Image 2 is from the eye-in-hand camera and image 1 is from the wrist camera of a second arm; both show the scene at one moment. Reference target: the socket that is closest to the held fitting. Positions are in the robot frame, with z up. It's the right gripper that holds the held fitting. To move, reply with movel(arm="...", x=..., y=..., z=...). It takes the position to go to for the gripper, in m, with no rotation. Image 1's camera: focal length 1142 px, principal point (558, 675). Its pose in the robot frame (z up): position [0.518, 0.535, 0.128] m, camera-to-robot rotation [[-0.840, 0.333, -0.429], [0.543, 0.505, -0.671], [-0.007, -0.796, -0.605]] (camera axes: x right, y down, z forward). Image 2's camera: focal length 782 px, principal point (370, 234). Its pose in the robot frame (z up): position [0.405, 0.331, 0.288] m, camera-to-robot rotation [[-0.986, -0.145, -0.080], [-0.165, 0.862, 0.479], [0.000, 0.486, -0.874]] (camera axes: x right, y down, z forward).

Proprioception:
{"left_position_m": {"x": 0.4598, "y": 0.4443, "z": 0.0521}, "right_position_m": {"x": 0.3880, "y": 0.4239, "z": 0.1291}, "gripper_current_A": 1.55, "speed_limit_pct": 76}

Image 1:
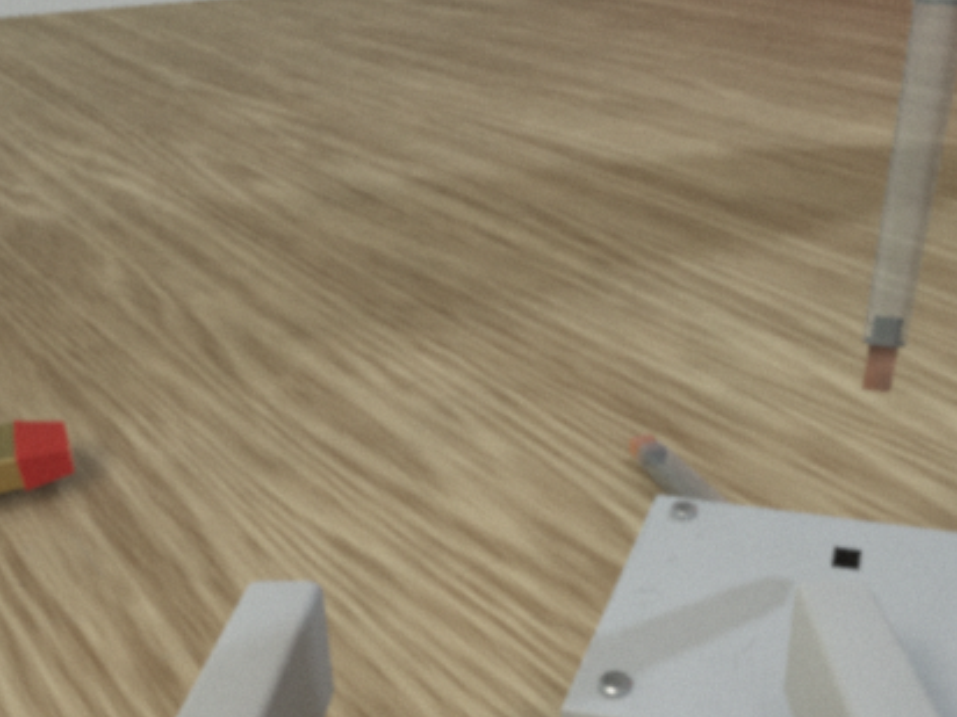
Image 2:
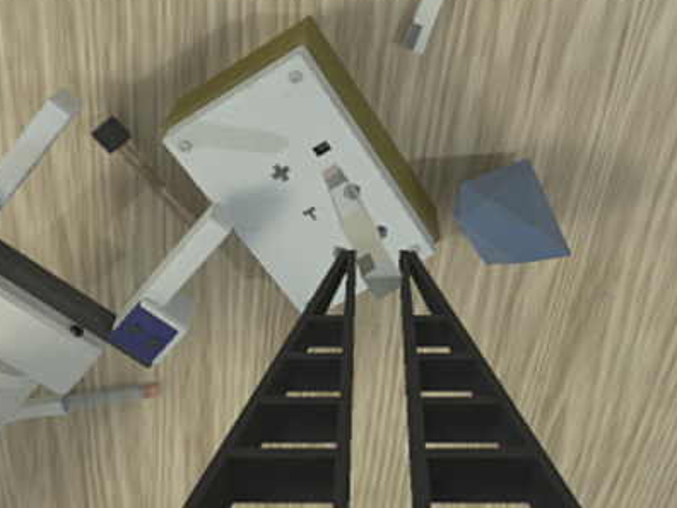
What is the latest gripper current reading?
1.55 A
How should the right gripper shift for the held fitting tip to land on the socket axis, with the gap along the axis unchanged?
movel(arm="right", x=0.3919, y=0.4271, z=0.1291)
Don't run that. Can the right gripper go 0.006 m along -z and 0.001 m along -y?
movel(arm="right", x=0.3880, y=0.4229, z=0.1231)
